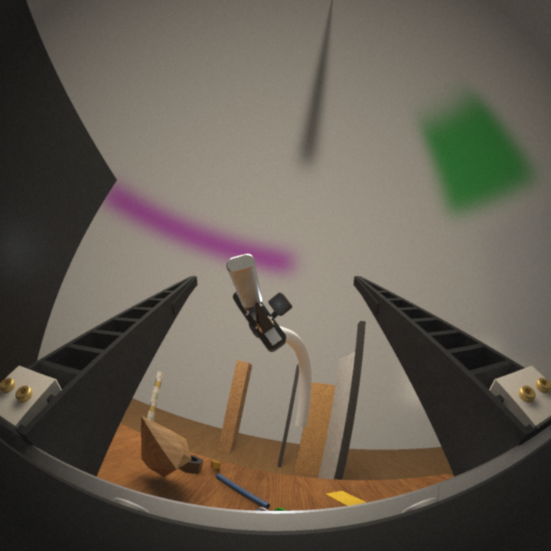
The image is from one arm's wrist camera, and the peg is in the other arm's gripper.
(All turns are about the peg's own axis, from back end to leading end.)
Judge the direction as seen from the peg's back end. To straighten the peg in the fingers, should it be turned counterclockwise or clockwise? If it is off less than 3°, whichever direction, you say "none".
clockwise
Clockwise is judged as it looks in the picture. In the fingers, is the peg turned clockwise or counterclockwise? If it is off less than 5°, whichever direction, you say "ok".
clockwise
